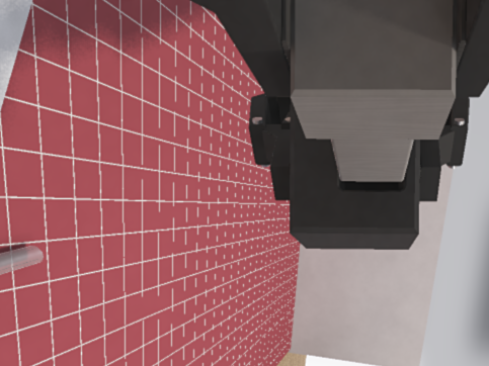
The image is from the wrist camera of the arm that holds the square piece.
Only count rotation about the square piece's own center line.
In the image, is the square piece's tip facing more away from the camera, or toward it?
away
